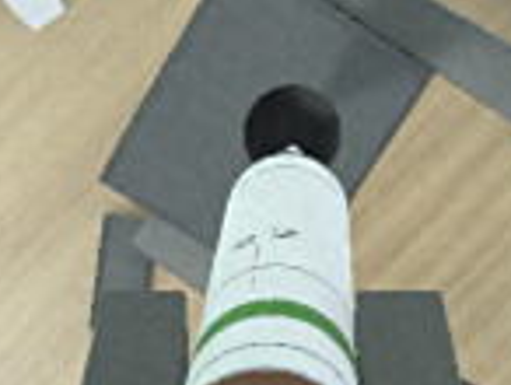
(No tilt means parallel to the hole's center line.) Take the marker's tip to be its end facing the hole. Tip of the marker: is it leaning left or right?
Right.
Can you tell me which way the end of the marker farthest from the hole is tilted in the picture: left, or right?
Left
